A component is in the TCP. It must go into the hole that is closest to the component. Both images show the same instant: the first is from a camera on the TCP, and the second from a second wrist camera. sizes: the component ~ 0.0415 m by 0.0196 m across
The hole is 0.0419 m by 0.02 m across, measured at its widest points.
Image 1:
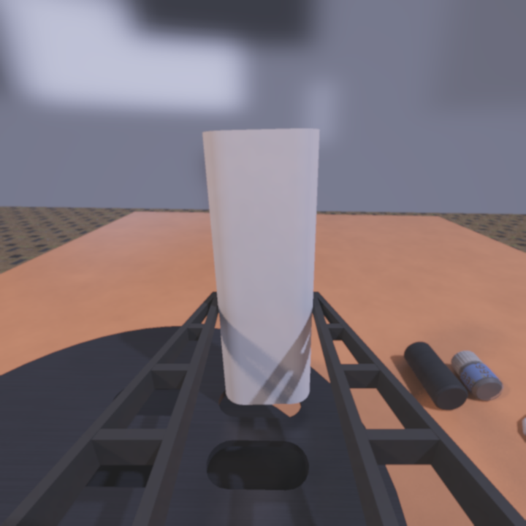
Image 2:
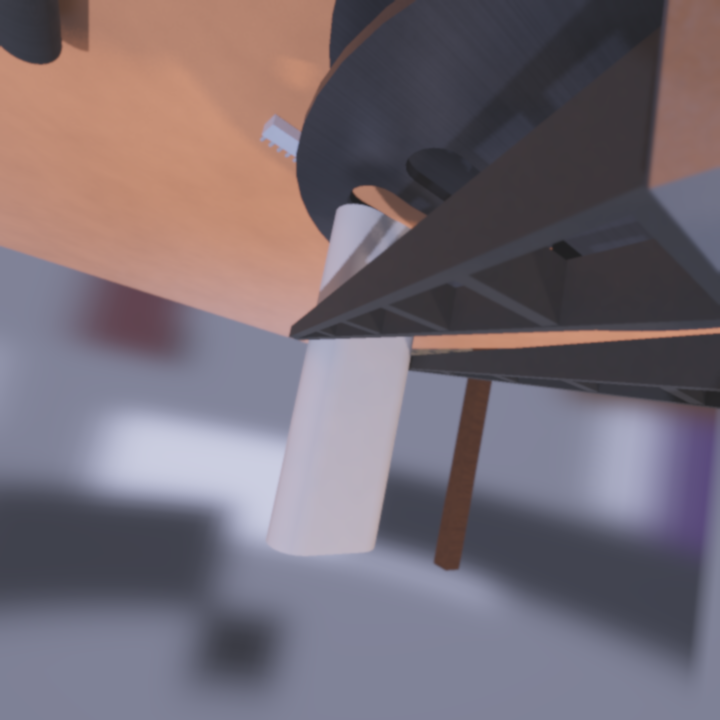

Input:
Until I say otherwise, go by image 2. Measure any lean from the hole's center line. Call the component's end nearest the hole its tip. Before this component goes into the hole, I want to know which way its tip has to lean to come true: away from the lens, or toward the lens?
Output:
Away from the lens
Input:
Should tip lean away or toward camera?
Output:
away
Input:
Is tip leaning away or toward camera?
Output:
toward
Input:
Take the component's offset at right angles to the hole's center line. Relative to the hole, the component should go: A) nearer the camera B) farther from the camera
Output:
B
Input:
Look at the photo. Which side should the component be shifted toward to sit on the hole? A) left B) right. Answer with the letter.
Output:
B
